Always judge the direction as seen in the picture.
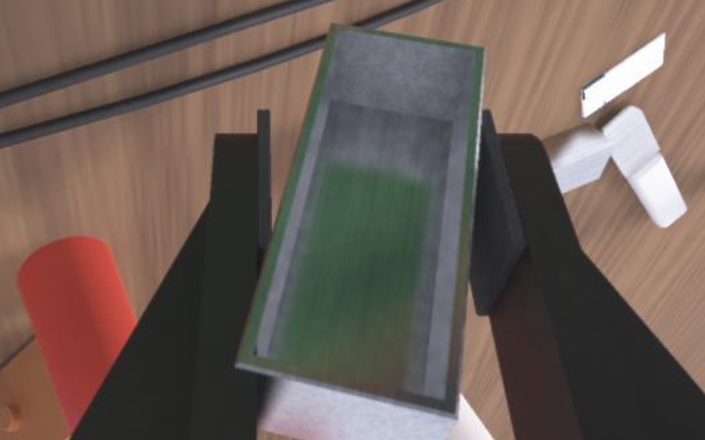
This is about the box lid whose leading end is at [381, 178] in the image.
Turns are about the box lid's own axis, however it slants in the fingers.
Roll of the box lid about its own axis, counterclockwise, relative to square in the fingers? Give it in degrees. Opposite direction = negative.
-14.0
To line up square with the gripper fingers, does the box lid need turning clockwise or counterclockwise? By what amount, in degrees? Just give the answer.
counterclockwise, 14.0°
